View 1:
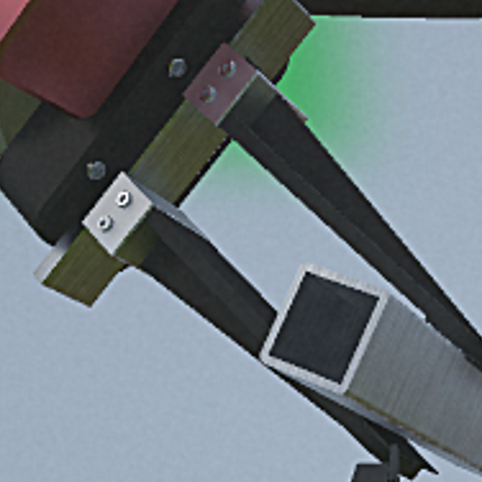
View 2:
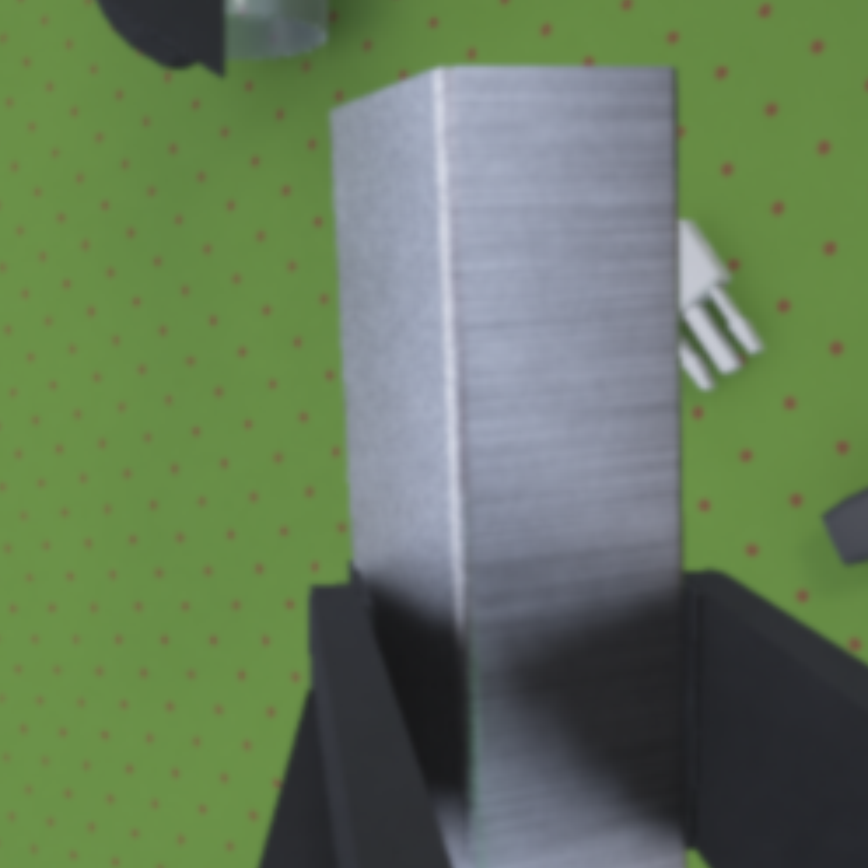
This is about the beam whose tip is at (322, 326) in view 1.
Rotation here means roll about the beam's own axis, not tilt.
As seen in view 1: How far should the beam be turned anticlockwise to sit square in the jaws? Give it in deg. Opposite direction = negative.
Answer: -20
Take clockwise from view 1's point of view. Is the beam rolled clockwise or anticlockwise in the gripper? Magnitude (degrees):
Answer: anticlockwise, 20°
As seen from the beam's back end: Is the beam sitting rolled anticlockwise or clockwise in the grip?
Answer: clockwise
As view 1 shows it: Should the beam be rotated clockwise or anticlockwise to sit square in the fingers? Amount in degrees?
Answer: clockwise, 20°
